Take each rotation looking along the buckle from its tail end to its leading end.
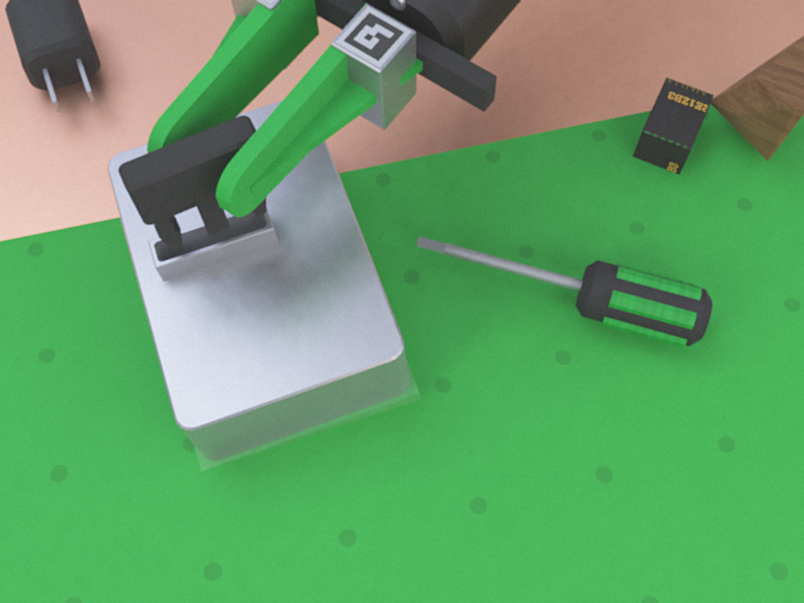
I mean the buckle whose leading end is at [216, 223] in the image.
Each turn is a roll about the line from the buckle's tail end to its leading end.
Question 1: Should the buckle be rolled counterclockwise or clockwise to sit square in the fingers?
counterclockwise
